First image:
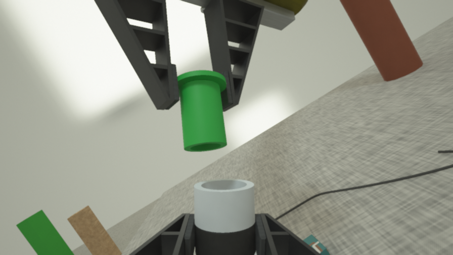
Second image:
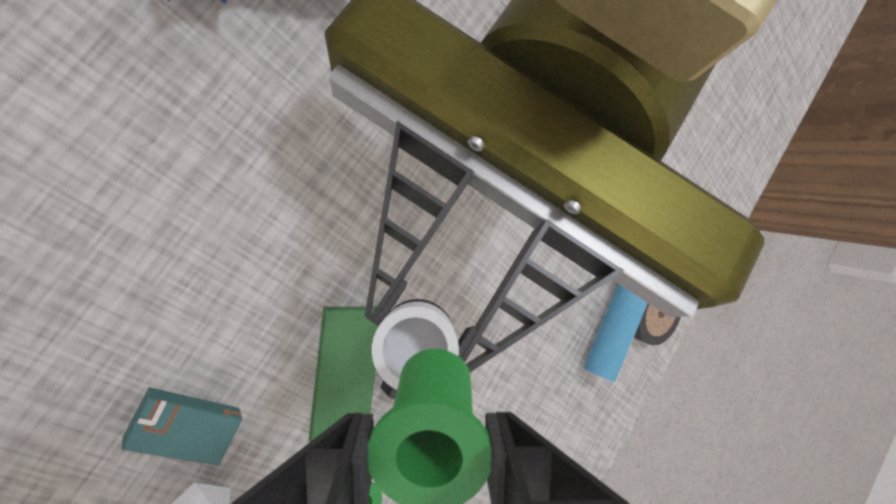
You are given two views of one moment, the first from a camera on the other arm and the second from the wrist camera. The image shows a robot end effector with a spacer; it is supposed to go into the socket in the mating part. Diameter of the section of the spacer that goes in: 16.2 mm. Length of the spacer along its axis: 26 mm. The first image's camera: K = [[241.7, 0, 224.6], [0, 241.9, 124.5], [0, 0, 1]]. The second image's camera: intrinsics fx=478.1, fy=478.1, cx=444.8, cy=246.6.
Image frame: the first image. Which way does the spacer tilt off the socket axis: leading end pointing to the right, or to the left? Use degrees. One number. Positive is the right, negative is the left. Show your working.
Leading end at (205, 147)
20 mm back along its center line: (200, 98)
If it were straight, that would be at (204, 94)
The difference has a component of 4.8 px to the left
At about 2.58 px/mm, that's 4.8 / 2.58 = 1.9 mm
Its back end leans asin(1.9 / 20) = 5° that way, so its leading end points to the right
Final answer: 5
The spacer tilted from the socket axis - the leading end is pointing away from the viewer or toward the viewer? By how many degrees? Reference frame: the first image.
Toward, 15°
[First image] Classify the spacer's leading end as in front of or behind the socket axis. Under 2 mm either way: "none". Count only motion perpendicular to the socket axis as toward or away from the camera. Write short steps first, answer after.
Leading end at (205, 147), socket at (224, 184)
Gap along the axis ≈ 13.9 mm
Pushed straight in, it lands at (206, 184)
Its miss has a component of 0.6 px away from the viewer
Scale that way ≈ 0.57 px/mm
Offset = 0.6 / 0.57 = 1.1 mm
Final answer: none
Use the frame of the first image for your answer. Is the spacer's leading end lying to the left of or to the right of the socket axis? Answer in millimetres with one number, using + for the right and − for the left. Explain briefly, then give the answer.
Leading end at (205, 147), socket at (224, 184)
Gap along the axis ≈ 13.9 mm
Pushed straight in, it lands at (206, 184)
Its miss has a component of 17.4 px to the left
Scale that way ≈ 2.69 px/mm
Offset = 17.4 / 2.69 = 6.5 mm
Final answer: -6.5
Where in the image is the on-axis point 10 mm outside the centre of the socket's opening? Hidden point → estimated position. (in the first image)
(223, 157)
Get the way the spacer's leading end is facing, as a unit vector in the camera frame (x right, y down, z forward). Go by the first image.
[0.13, 0.95, -0.28]
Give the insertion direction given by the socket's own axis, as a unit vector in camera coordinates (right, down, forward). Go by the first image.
[0.02, 1.00, -0.03]
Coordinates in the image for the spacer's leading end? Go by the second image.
(435, 380)
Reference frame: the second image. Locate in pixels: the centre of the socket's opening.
(415, 350)
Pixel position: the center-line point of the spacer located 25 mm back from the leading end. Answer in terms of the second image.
(429, 454)
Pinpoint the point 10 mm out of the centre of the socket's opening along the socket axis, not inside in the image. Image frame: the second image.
(414, 358)
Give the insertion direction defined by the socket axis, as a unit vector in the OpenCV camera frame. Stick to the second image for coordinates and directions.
[-0.03, 0.02, 1.00]
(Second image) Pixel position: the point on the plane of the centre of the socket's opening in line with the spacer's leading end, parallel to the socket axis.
(434, 366)
